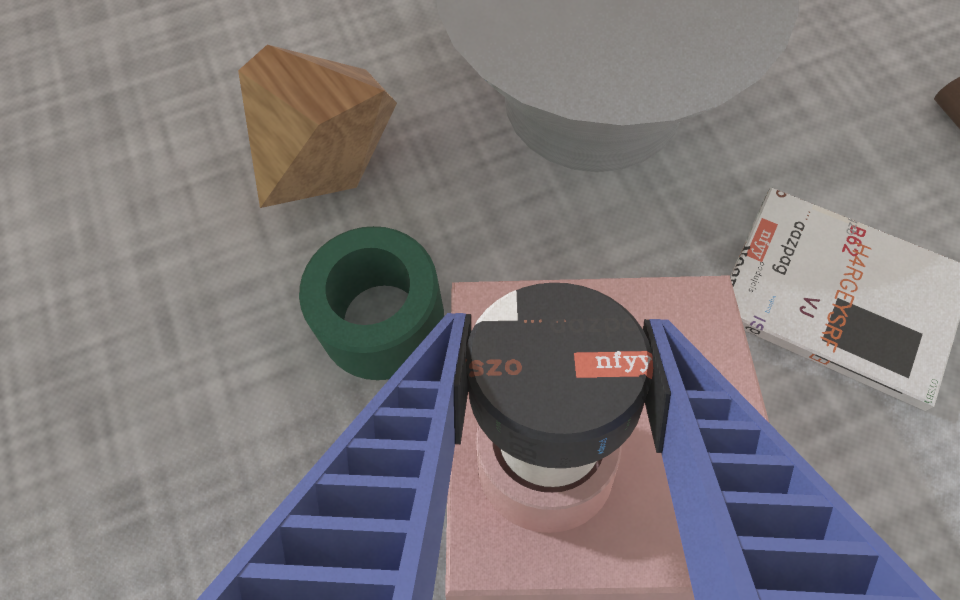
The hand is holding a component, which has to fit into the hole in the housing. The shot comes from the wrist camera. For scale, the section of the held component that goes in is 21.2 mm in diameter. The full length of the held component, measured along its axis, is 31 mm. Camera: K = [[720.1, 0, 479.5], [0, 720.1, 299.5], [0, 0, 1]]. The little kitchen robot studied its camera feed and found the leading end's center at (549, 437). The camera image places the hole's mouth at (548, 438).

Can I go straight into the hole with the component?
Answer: Yes. It's lined up and straight, so push it straight in.
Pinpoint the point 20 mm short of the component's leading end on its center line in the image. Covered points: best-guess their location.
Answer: (555, 387)
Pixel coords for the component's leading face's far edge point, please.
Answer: (554, 393)
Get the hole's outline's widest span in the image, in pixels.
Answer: 114
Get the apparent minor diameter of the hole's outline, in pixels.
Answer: 103
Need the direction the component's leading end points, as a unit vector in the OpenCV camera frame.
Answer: [0.03, 0.59, 0.81]
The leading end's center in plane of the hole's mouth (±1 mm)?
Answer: Yes
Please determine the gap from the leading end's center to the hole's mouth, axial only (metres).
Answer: 0.0002
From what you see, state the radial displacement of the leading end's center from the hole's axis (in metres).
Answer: 0.0003
